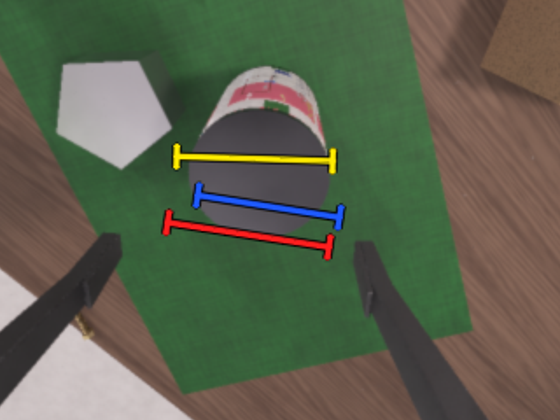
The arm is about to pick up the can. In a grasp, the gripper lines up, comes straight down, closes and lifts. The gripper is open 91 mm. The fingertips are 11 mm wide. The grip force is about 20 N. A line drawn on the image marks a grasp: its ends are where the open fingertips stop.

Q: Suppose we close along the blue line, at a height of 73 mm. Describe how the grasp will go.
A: It slips out as the fingers close.
